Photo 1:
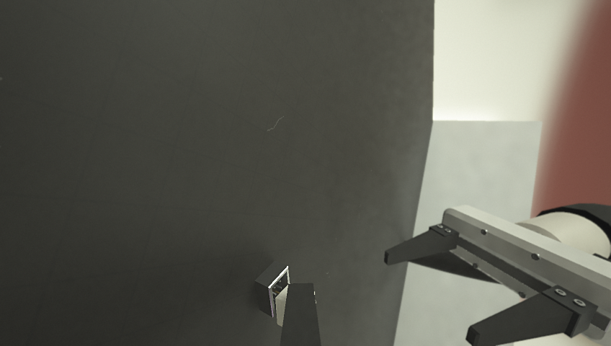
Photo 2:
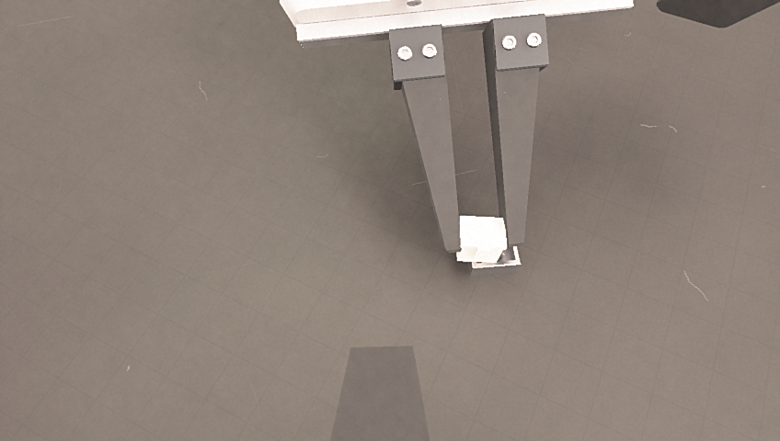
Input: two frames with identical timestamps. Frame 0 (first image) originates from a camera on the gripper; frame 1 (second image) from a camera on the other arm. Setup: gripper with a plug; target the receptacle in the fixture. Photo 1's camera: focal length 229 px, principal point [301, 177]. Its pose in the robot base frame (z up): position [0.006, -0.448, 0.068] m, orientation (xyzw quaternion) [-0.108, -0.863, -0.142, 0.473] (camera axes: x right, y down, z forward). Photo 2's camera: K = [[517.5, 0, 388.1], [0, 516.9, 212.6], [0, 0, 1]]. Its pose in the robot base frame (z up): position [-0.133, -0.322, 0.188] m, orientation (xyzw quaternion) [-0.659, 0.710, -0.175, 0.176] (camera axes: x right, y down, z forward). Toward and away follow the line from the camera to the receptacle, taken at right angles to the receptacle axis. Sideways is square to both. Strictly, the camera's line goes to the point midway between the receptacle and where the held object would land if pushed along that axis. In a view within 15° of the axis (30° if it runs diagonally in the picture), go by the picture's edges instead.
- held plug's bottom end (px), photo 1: [283, 302]
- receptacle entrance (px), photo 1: [281, 291]
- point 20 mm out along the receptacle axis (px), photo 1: [319, 310]
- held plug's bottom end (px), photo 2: [475, 248]
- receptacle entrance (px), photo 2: [493, 247]
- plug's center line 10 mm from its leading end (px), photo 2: [480, 236]
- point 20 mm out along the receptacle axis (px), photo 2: [503, 222]
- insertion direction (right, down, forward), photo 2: [0.02, 0.48, 0.88]
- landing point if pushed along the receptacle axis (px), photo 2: [475, 249]
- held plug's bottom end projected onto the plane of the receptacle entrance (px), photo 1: [282, 302]
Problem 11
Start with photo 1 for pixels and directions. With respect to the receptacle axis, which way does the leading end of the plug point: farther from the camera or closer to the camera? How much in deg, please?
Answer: farther, 2°
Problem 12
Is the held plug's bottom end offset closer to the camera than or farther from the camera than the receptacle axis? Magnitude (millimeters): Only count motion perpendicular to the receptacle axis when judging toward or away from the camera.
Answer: farther, 5 mm
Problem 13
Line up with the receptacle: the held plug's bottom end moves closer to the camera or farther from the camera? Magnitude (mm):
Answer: closer, 5 mm
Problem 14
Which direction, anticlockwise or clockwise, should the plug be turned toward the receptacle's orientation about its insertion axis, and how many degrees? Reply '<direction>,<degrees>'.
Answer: anticlockwise,7
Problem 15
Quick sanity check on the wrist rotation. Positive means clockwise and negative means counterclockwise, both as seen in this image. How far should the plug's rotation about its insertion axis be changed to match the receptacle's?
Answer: -7°
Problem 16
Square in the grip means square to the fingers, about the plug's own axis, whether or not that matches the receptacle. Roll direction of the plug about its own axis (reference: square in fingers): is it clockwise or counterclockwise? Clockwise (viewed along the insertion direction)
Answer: clockwise
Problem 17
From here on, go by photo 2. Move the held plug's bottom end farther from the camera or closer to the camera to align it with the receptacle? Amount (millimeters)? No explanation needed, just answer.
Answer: farther, 3 mm
